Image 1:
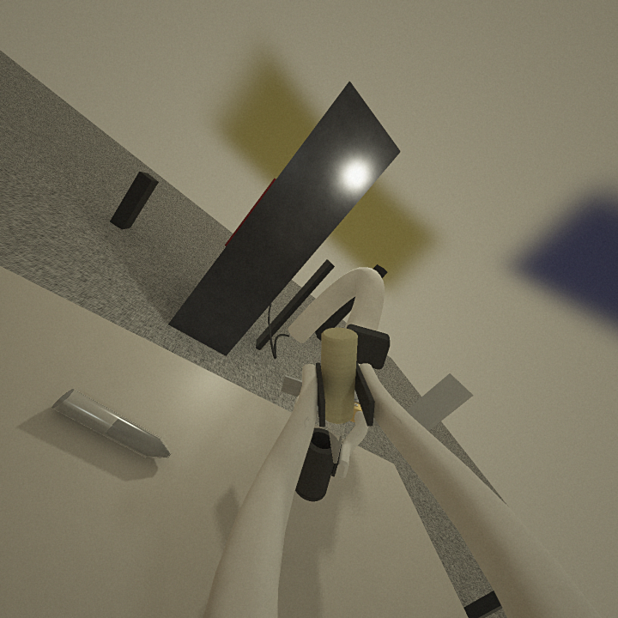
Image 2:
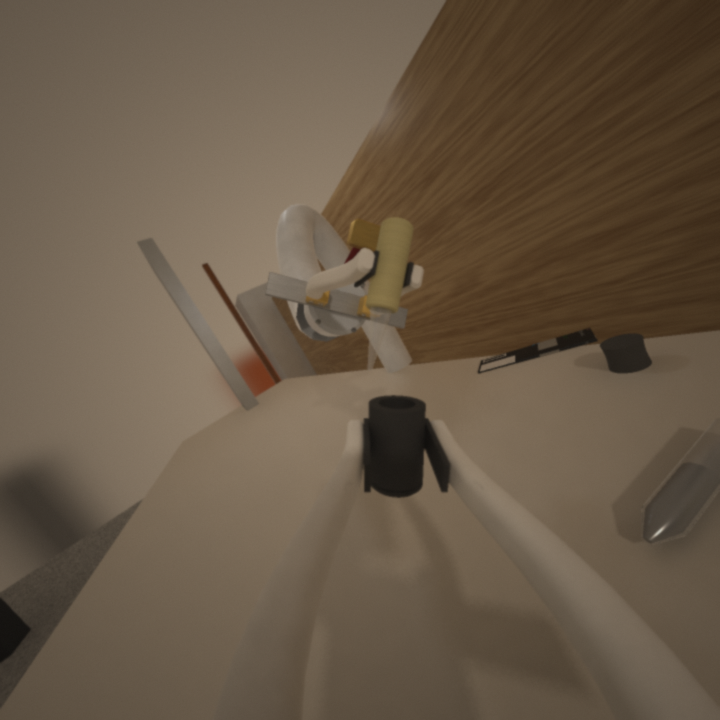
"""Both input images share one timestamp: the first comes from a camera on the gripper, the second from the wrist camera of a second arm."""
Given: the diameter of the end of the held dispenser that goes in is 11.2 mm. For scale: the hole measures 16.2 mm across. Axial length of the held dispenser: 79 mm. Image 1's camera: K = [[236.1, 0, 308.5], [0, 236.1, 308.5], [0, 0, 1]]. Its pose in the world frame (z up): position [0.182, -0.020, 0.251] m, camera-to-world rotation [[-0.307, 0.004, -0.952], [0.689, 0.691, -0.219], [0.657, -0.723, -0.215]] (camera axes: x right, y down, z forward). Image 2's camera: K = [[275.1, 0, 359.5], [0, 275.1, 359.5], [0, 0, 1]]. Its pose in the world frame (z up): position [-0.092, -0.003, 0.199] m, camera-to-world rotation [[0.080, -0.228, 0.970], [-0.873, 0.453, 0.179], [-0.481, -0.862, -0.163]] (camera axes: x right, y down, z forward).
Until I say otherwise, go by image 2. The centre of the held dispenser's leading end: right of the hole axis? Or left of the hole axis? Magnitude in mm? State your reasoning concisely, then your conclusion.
Leading end at [369, 370], hole at [396, 403]
Gap along the axis ≈ 9.5 mm
Pushed straight in, it lands at [369, 388]
Its miss has a component of 27.4 px left
Scale that way ≈ 2.05 px/mm
Offset = 27.4 / 2.05 = 13.4 mm
=> Left, 13.4 mm
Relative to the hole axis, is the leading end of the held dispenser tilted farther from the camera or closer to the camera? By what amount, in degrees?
Closer, 10°
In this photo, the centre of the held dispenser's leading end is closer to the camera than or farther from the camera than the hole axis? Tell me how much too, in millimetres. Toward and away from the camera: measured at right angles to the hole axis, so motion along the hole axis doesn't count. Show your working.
Image 2: leading end at [369, 370], hole at [396, 403]
Image 1: leading end at [335, 461], hole at [321, 440]
Let g be the gap along the axis, d the offset away from image 2's camera, and s the offset to the right in image 2
s ≈ -13.3 mm
In image 2 it looks 16.3 mm out along the axis: 0.95 g + 0.3 d + 0.02 s = 16.3
In image 1 it looks -8.0 mm out along the axis: 0.8 g - 0.59 d + 0.07 s = -8.0
Solving: g = 9.6 mm, d = 24.9 mm
=> Farther, 24.9 mm
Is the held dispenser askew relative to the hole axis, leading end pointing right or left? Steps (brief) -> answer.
Leading end at [369, 370]
50 mm back along its center line: [387, 278]
If it were straight, that would be at [370, 272]
The difference has a component of 17.2 px right
At about 1.94 px/mm, that's 17.2 / 1.94 = 8.9 mm
Its tail end leans asin(8.9 / 50) = 10° that way, so its leading end points left
=> Left
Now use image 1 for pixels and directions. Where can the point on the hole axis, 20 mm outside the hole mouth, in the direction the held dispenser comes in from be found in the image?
[328, 414]
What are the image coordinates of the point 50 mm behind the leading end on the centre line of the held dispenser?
[337, 385]
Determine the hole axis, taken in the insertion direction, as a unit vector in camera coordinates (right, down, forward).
[-0.22, 0.96, 0.16]
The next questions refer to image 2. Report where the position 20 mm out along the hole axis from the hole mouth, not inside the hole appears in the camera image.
[397, 358]
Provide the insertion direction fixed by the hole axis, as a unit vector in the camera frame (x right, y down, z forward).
[0.00, 0.99, 0.15]
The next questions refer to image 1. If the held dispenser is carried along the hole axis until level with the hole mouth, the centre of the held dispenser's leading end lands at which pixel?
[331, 476]
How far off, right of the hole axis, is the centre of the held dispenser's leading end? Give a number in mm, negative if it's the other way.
11.5
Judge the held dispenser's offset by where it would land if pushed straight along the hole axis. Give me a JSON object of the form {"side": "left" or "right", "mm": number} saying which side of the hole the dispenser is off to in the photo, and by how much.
{"side": "right", "mm": 11.5}
